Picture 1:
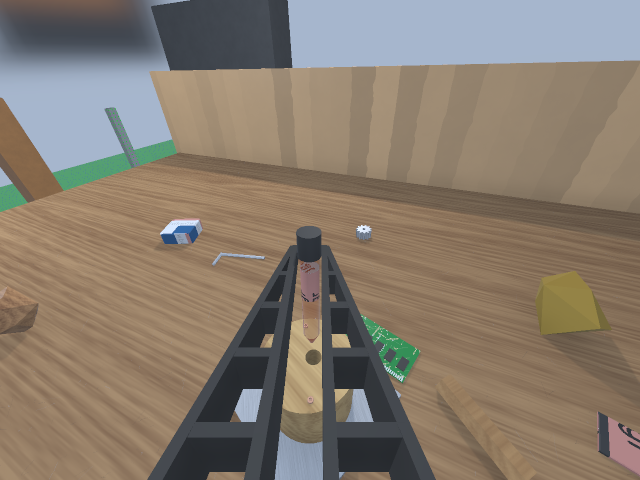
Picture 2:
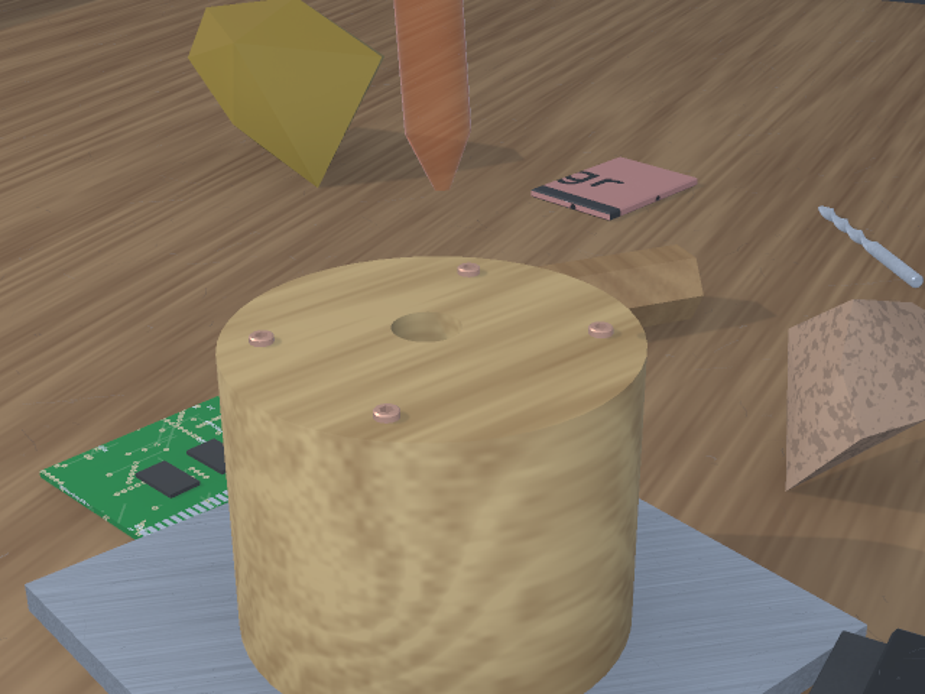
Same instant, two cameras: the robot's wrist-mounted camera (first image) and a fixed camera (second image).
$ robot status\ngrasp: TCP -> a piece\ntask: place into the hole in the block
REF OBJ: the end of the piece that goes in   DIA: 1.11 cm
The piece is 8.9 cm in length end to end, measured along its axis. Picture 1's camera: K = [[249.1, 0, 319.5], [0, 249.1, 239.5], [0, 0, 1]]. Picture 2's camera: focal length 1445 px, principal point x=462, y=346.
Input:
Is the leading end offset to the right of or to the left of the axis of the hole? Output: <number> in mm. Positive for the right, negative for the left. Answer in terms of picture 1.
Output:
-0.4

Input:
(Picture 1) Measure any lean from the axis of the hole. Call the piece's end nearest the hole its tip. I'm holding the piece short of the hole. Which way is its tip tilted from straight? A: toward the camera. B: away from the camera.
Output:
A

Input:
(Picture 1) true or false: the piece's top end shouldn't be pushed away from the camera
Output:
true

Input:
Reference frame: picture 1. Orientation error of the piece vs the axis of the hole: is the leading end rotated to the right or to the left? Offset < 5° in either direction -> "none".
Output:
none

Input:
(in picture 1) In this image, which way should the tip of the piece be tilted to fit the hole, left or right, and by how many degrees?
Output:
Right, 2 degrees

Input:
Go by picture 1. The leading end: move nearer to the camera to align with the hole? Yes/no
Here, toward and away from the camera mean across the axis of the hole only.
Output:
No
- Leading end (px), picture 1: x=311, y=341
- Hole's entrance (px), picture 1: x=313, y=357
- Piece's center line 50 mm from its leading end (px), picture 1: x=310, y=288
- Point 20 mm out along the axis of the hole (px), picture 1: x=312, y=342
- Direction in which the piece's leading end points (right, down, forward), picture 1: [0.00, 0.85, 0.52]
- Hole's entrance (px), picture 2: x=426, y=326
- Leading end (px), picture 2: x=442, y=188
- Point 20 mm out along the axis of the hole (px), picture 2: x=424, y=220
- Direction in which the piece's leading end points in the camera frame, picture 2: [0.07, 0.91, 0.41]
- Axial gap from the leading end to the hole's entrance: 25.7 mm
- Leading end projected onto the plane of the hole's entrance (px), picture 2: x=443, y=327
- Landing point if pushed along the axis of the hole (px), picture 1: x=313, y=360
